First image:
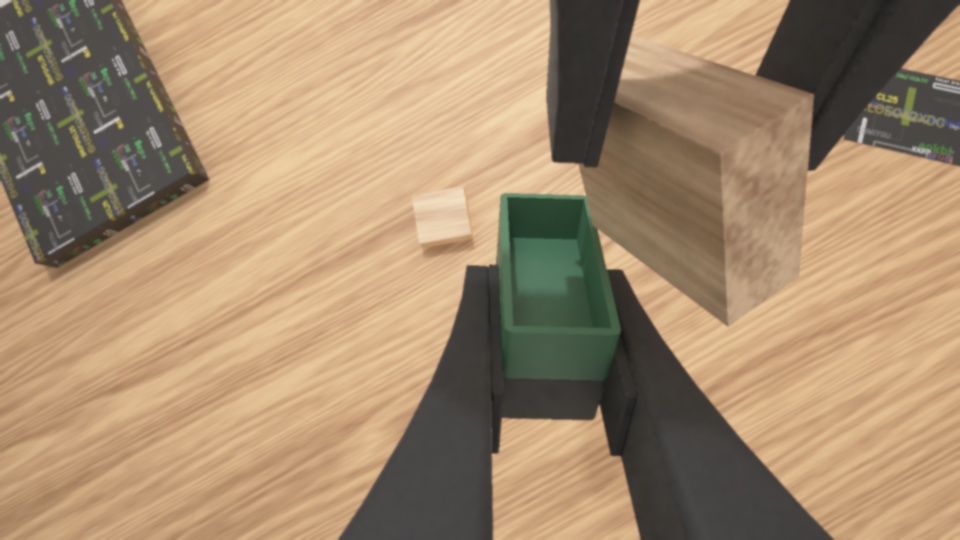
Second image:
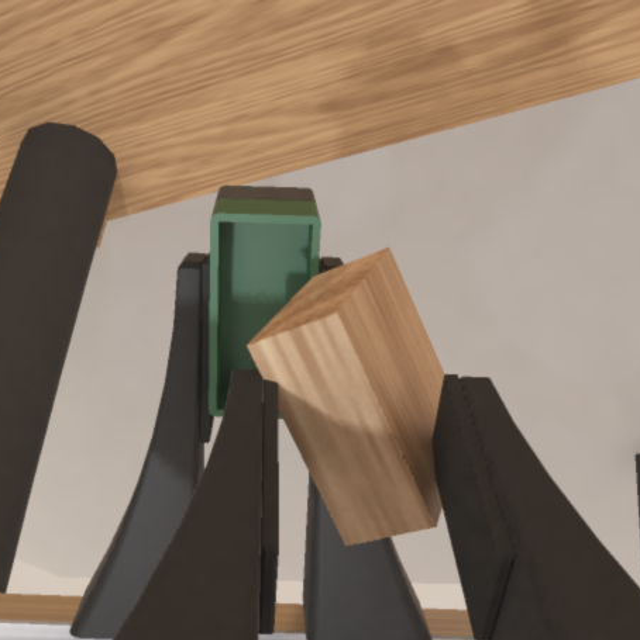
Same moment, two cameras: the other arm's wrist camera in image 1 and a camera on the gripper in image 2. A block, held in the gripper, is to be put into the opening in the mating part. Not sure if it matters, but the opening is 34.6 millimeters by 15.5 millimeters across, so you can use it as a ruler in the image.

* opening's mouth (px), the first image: (553, 254)
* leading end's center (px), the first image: (684, 249)
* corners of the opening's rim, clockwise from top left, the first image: (507, 196), (584, 199), (611, 328), (513, 325)
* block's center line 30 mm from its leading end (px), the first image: (668, 93)
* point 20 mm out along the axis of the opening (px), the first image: (567, 157)
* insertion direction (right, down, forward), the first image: [-0.03, 0.74, 0.67]
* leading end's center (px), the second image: (390, 350)
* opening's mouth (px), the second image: (262, 321)
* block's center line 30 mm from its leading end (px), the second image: (344, 431)
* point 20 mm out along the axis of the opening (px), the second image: (261, 367)
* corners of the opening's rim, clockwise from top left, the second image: (218, 221), (312, 224), (301, 412), (216, 409)
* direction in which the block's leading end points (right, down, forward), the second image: [0.36, -0.40, 0.85]
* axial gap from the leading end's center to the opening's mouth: 0.004 m
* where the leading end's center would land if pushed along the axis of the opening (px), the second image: (386, 340)
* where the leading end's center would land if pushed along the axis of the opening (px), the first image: (678, 268)
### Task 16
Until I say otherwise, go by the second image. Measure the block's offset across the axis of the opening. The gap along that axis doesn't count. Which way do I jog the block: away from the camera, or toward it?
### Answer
toward
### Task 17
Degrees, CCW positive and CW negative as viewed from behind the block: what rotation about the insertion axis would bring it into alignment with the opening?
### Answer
-28.9°
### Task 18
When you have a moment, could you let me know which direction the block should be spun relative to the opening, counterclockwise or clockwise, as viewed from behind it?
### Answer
Clockwise
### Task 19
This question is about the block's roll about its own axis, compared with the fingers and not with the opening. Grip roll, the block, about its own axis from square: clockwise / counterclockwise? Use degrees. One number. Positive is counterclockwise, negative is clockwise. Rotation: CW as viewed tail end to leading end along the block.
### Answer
29.2
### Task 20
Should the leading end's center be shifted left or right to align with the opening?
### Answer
left
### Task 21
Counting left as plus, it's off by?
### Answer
-21 mm
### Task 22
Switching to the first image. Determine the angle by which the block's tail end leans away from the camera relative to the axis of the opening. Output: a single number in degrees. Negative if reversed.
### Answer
-8.1
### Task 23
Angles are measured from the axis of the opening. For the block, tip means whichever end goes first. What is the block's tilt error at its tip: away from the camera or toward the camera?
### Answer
The tip is off by 8.1° away from the camera.
